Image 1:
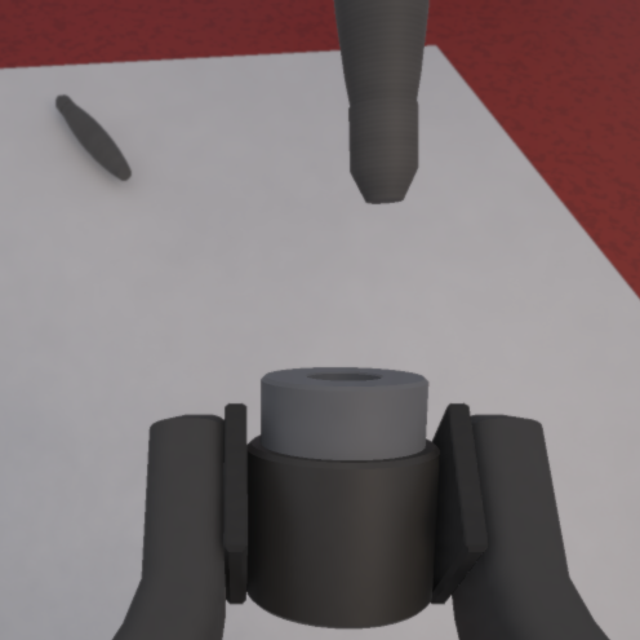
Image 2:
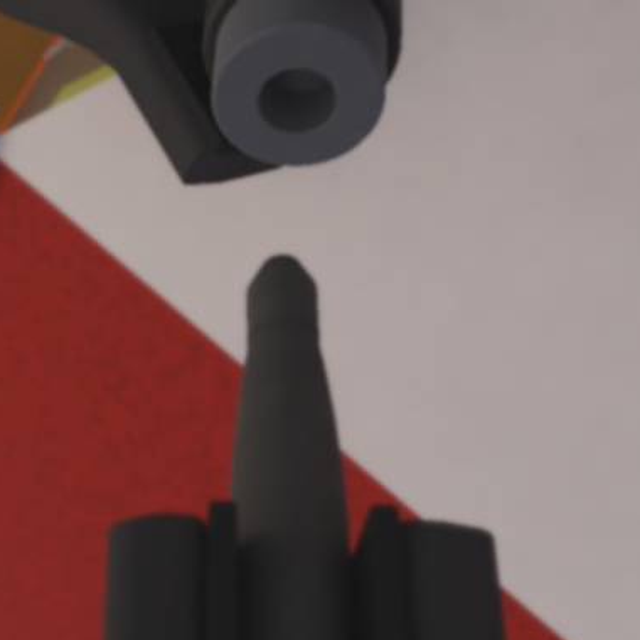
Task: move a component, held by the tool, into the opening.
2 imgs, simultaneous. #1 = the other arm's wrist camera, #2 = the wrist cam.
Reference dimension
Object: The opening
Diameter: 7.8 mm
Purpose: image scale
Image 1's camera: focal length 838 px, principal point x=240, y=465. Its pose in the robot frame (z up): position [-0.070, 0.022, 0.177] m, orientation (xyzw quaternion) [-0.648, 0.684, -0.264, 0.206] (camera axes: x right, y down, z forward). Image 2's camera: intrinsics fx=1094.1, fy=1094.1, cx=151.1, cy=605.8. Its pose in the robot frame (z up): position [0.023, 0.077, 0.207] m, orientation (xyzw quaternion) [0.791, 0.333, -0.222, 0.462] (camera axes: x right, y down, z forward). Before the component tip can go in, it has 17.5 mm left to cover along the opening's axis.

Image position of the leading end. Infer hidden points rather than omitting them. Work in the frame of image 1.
x=384, y=201
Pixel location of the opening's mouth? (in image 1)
x=343, y=375
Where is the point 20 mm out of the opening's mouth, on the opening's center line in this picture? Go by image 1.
x=349, y=173
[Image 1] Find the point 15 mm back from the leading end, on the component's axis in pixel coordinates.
x=382, y=42
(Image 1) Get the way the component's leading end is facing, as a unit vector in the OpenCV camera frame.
[0.04, 0.98, 0.17]
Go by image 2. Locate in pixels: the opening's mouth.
x=297, y=102
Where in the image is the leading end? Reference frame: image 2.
x=281, y=267
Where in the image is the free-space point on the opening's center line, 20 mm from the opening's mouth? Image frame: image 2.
x=287, y=259
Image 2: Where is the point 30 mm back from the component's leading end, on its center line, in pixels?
x=288, y=540
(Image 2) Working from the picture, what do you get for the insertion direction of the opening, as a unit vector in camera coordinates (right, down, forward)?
[0.10, -0.91, 0.40]
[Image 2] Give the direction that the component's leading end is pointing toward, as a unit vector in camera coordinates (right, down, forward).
[0.03, -0.91, 0.42]
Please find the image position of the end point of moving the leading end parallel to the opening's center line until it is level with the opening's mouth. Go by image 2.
x=290, y=134
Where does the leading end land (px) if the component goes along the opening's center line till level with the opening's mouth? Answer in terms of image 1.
x=378, y=374
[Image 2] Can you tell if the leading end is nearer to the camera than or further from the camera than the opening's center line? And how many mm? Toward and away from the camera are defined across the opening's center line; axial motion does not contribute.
Further, 4.0 mm
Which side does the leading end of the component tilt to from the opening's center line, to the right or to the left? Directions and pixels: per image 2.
Left
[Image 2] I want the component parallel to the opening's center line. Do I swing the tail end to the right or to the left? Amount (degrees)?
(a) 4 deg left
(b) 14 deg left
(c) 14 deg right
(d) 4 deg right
a
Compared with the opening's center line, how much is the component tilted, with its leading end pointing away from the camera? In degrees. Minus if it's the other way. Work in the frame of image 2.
1
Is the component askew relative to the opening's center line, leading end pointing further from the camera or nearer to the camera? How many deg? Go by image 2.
Further, 1 deg
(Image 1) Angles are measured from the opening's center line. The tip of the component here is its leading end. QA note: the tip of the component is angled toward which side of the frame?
Right
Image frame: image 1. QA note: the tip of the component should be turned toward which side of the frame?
Left
